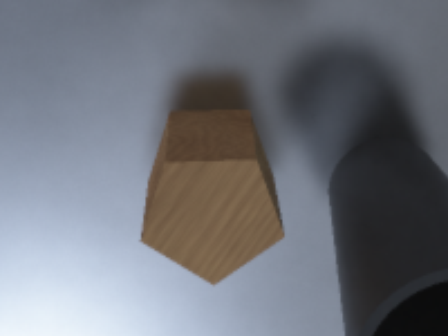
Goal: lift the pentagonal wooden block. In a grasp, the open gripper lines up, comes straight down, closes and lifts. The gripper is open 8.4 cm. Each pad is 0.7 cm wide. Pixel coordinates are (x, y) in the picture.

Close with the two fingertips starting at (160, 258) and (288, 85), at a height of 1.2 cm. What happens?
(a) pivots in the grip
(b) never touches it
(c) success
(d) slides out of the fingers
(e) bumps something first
c
